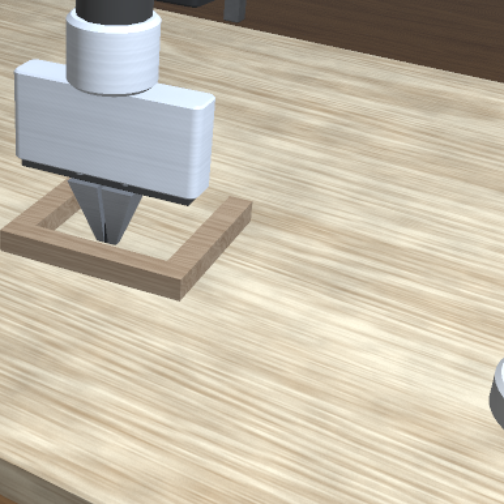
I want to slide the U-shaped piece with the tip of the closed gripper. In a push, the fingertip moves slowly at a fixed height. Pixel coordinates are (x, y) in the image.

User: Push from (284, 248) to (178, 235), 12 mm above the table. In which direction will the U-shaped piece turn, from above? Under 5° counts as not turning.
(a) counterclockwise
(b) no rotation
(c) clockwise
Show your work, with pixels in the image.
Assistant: In the image, it goes mostly left.
The center of mass is at (119, 234). Projected to the push's height, it's at (119, 229).
The push's line passes through the center of mass.
Pushing left, through the center of mass, slides it with almost no turn.
Answer: b
